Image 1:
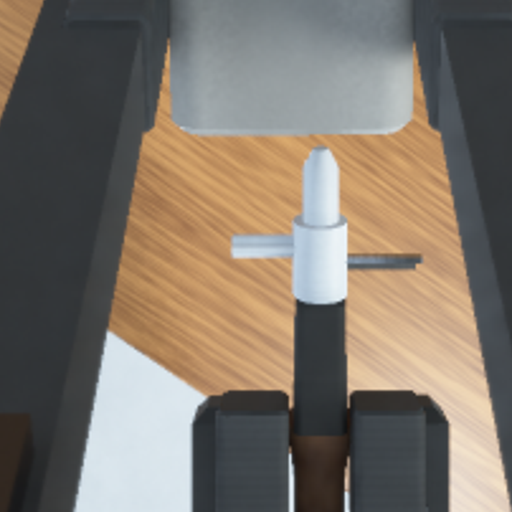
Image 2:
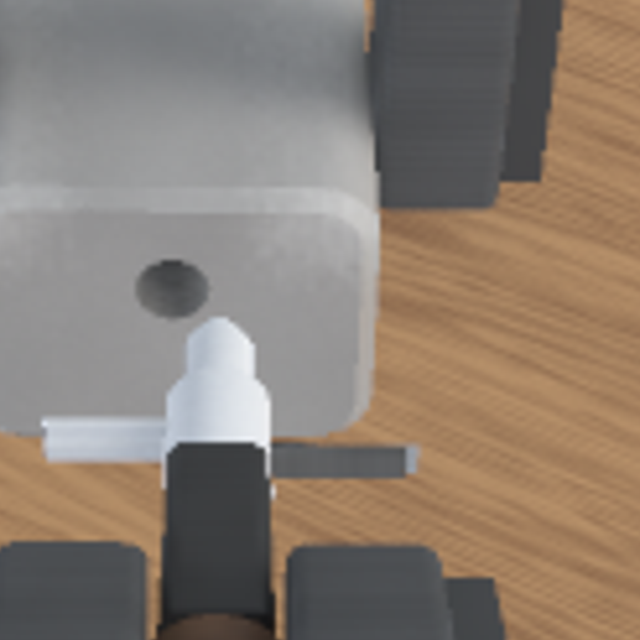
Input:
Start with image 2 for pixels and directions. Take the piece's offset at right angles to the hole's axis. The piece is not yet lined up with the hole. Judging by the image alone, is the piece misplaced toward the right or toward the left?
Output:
Toward the right

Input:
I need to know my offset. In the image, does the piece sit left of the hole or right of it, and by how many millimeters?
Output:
Right of it, 3.1 mm

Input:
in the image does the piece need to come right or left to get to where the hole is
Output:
left

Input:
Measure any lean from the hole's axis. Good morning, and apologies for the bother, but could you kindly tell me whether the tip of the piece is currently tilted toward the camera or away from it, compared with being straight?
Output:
Away

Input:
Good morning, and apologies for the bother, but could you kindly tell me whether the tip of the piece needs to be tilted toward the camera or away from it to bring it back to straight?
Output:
Toward

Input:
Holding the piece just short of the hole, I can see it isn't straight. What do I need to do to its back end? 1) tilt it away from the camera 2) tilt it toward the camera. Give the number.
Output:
1
